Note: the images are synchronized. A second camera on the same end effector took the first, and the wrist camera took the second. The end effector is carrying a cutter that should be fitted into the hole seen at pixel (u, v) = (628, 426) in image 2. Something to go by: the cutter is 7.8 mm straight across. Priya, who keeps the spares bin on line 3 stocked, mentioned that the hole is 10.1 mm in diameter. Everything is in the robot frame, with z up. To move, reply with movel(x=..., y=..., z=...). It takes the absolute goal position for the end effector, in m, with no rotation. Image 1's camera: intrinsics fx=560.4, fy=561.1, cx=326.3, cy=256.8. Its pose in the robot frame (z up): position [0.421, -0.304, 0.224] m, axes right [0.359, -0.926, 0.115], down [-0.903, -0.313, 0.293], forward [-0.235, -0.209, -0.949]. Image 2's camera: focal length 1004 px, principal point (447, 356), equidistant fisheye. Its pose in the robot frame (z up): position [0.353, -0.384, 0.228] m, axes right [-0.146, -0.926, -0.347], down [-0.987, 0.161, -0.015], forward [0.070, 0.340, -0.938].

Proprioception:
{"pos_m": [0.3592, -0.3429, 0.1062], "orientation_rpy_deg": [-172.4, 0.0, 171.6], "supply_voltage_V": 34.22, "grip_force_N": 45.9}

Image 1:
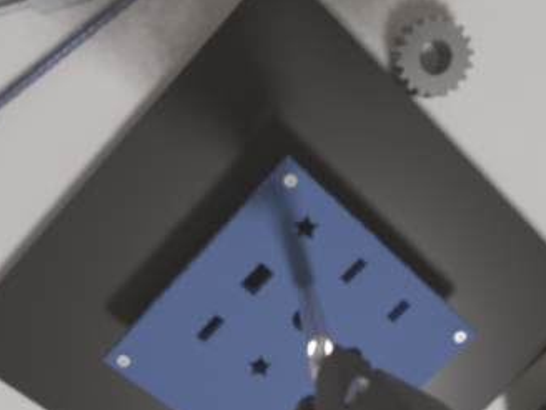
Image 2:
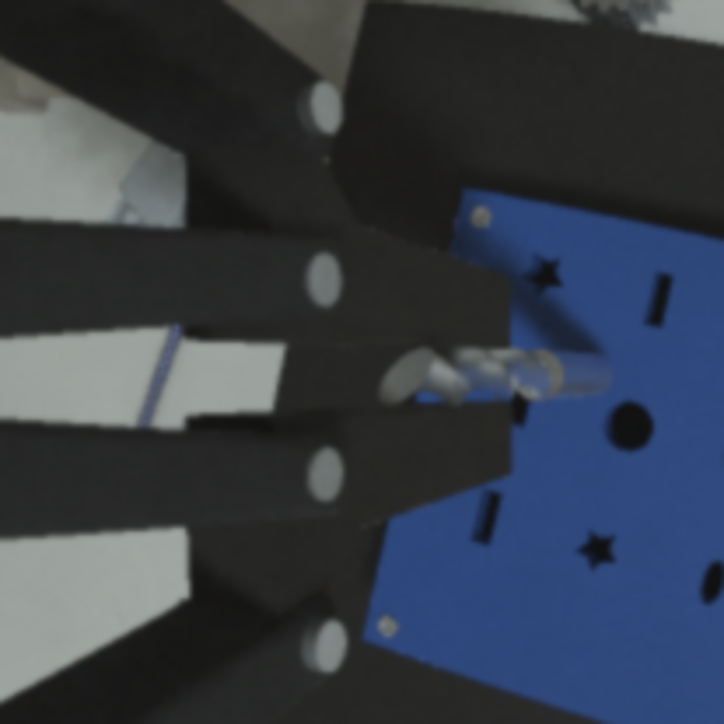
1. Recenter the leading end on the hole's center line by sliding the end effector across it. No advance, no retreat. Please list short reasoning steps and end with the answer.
Now at [0.3592, -0.3429, 0.1062]
Move by [-0.0111, -0.0039, 0.0000]
x: 0.3592 - 0.0111 = 0.3481
y: -0.3429 - 0.0039 = -0.3468
z: 0.1062 + 0.0000 = 0.1062
=> movel(x=0.3481, y=-0.3468, z=0.1062)
